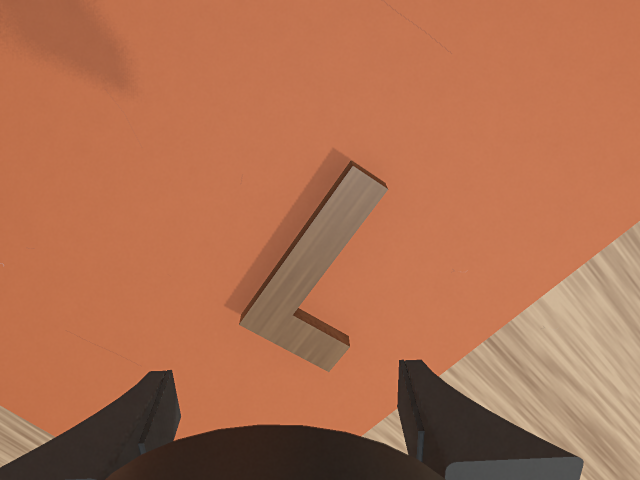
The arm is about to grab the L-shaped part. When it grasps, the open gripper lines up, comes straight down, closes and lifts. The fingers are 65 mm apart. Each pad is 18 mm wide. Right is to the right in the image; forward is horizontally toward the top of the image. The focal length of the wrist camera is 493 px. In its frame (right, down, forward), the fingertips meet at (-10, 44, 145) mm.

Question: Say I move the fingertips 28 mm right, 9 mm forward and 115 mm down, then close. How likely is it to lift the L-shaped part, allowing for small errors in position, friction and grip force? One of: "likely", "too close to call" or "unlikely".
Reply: likely

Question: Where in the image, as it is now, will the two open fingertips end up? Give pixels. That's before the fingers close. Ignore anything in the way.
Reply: (285, 217) and (415, 212)

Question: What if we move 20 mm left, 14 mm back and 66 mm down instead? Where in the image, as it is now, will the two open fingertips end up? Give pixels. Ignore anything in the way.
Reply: (169, 311) and (321, 305)

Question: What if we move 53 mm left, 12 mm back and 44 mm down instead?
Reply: (68, 341) and (238, 334)

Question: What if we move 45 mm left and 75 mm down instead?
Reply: (113, 273) and (264, 266)

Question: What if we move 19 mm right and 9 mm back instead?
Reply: (245, 416) and (459, 407)

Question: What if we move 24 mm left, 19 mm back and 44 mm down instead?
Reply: (147, 354) and (314, 346)

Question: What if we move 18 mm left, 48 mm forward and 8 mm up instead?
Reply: (69, 258) and (342, 247)

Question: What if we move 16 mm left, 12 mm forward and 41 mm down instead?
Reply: (153, 288) and (335, 280)
